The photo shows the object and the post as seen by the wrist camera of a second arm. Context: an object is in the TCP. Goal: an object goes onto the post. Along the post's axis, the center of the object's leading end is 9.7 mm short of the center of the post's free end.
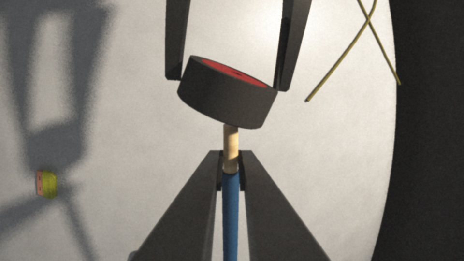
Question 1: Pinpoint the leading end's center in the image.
(220,107)
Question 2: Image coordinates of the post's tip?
(230,124)
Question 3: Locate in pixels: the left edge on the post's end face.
(223,124)
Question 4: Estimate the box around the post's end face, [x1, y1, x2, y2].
[223, 122, 238, 126]
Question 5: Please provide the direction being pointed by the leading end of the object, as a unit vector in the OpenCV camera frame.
[-0.38, 0.87, 0.32]
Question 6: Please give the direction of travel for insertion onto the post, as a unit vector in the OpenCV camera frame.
[0.00, 0.96, 0.28]
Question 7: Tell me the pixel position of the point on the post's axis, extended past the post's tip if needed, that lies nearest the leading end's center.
(230,107)
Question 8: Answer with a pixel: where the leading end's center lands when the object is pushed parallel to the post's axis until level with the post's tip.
(220,124)
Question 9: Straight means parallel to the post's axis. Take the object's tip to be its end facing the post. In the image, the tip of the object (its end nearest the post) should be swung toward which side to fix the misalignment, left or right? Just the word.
right
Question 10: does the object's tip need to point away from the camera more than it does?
no
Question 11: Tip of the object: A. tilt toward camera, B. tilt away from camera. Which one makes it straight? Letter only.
A
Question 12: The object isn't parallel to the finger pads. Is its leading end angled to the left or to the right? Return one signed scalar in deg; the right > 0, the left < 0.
-13.8
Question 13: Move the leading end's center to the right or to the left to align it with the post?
right
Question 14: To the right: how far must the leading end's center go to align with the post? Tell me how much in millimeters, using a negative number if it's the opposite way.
6.0
